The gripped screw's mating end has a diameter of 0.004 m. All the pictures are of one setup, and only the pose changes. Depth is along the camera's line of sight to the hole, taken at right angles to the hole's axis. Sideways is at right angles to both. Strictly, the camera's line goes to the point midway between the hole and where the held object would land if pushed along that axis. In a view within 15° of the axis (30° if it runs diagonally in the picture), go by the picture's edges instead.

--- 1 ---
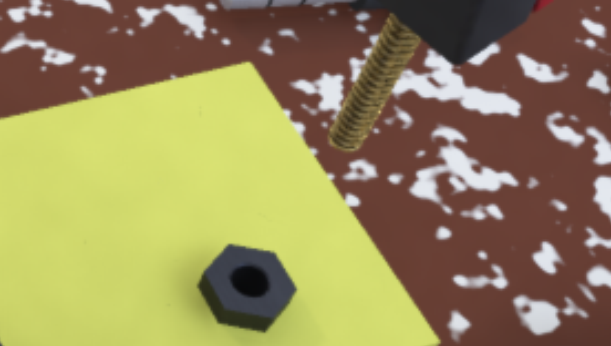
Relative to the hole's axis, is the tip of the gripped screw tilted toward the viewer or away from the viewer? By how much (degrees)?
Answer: Away, 2°
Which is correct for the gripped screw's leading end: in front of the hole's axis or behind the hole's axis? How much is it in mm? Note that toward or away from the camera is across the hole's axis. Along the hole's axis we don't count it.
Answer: Behind, 4.0 mm
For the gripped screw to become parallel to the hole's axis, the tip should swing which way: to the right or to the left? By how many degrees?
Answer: Right, 1°
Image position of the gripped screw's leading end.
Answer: [344, 139]
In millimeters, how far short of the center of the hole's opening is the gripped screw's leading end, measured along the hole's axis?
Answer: 26.3 mm

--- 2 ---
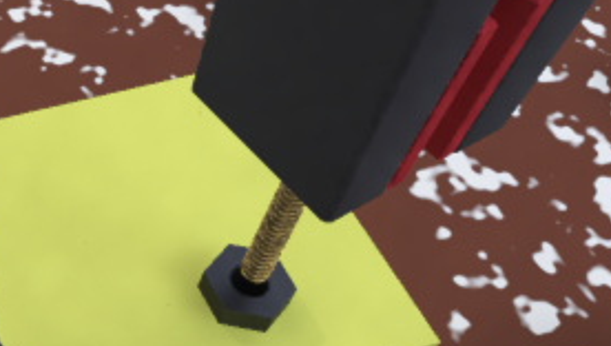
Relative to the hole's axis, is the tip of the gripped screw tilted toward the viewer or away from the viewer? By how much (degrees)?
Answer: 0°
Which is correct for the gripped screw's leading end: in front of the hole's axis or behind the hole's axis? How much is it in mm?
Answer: 0.0 mm
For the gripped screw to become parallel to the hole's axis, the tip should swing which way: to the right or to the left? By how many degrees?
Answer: 0°
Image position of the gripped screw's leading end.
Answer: [254, 271]
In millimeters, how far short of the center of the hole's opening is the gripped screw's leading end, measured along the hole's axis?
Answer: 2.2 mm

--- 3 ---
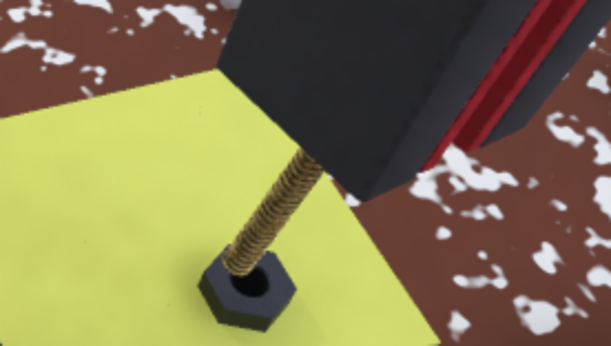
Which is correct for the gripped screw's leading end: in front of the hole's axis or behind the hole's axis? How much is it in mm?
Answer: In front, 3.2 mm
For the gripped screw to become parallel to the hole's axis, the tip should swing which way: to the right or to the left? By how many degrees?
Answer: Right, 7°
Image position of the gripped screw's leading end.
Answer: [236, 263]
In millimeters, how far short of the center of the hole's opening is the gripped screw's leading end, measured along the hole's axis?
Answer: 6.1 mm

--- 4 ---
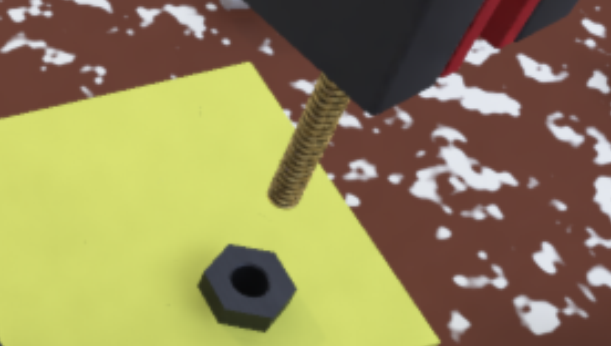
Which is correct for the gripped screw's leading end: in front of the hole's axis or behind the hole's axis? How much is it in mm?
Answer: In front, 1.3 mm
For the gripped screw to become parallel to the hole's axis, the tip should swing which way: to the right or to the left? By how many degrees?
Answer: 0°
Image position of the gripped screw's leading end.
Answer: [282, 197]
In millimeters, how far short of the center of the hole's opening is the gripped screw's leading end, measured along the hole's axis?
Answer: 18.9 mm

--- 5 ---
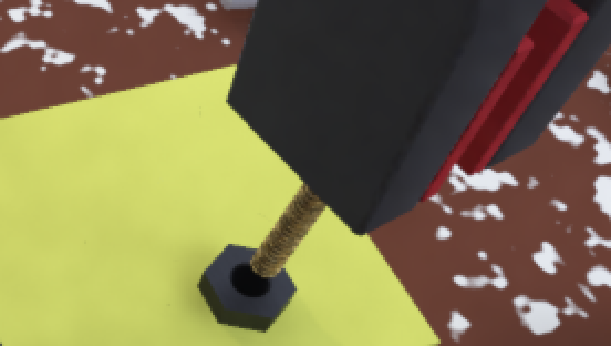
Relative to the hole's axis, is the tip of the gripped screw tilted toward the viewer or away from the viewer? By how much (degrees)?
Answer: Away, 1°
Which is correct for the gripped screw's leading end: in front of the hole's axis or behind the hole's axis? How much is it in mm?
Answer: Behind, 2.9 mm
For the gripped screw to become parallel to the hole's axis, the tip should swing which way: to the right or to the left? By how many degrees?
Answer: Right, 5°
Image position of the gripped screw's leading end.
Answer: [264, 266]
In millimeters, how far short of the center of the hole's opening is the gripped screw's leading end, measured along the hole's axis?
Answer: 0.3 mm

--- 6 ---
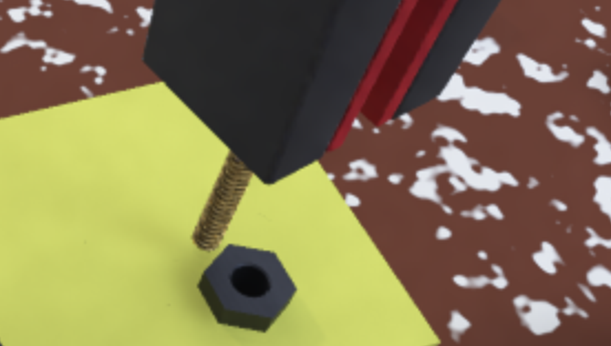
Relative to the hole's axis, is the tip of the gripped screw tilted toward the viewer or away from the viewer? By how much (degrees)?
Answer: Toward, 1°
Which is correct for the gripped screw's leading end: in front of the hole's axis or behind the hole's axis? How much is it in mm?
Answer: Behind, 3.0 mm
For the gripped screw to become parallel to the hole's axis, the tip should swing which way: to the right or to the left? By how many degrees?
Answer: Right, 1°
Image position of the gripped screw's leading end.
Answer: [205, 240]
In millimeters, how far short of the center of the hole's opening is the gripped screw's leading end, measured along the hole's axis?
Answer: 0.2 mm

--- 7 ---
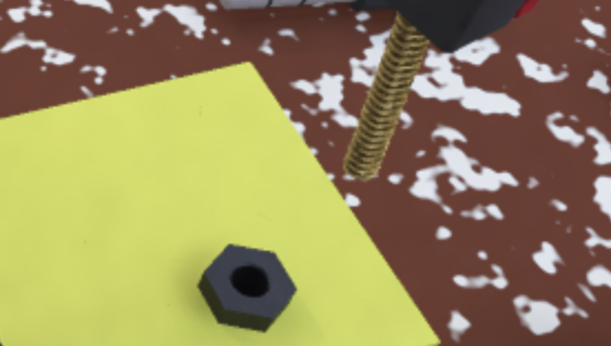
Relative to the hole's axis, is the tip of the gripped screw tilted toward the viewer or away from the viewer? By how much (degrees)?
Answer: Toward, 2°
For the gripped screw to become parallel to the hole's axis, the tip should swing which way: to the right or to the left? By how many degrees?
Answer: Left, 6°
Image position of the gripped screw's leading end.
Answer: [359, 168]
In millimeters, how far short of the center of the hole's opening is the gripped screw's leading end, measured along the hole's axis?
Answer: 24.1 mm

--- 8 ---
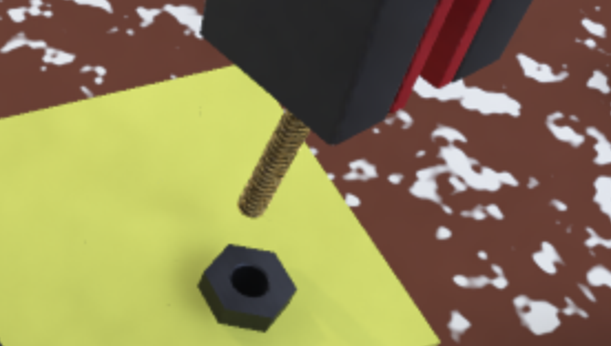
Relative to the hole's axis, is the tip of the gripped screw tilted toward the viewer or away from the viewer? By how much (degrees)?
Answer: Away, 1°
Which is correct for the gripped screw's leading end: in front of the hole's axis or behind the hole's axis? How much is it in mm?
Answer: Behind, 10.1 mm
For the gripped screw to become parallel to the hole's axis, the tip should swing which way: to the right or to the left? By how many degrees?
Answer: Right, 2°
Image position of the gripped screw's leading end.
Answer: [250, 207]
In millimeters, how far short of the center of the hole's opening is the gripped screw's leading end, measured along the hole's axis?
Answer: 1.7 mm
